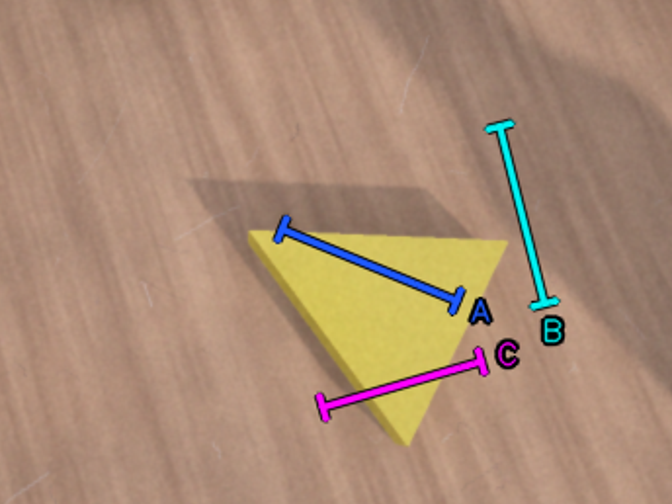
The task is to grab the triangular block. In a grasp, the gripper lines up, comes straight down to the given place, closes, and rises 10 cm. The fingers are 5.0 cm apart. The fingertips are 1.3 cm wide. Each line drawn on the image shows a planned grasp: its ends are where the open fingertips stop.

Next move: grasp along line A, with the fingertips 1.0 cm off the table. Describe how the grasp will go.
A finger hits the triangular block on the way in.
